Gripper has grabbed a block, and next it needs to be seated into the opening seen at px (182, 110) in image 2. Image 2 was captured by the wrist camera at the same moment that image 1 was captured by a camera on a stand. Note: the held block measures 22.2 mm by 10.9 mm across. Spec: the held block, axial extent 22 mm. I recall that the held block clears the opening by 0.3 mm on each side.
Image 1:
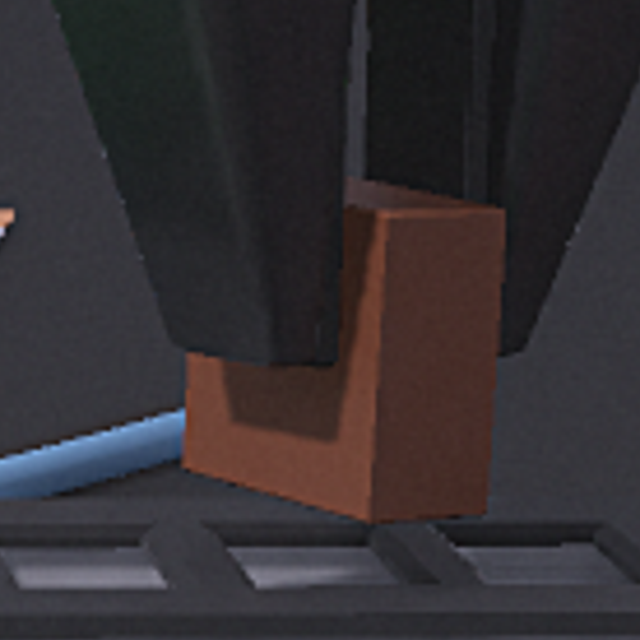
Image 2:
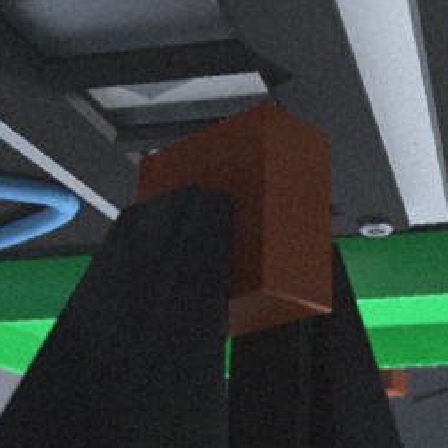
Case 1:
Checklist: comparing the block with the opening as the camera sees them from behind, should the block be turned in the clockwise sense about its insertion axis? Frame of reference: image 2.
Yes

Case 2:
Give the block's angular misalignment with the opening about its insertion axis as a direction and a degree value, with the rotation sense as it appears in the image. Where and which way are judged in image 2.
anticlockwise 29 deg

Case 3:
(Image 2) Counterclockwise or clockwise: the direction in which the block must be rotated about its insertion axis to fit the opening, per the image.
clockwise

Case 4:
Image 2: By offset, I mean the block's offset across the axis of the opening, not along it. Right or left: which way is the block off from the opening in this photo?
It's off to the right.

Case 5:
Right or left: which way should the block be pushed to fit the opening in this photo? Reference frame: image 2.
It should be pushed to the left.

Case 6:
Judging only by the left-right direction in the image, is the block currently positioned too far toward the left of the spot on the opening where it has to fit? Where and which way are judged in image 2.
No

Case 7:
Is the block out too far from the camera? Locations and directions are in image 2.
No

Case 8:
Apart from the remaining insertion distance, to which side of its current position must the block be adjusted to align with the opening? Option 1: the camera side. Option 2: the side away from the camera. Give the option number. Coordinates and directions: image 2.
2

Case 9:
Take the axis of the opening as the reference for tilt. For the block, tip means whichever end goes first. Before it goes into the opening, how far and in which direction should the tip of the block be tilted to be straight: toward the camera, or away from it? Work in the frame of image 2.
3° toward the camera
